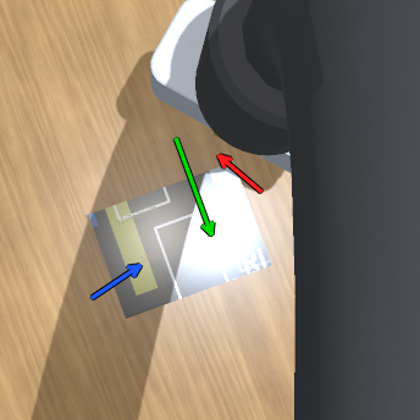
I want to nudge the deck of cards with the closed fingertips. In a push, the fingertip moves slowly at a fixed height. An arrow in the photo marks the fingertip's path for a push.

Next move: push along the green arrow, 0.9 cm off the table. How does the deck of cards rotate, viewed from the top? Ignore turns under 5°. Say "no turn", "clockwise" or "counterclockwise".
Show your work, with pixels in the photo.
The push goes from (176, 139) to (211, 233).
In the photo, it goes mostly down.
The center of mass is at (179, 239).
The push's line passes right of the center of mass.
Pushing down, right of the center of mass, turns it clockwise.
Answer: clockwise
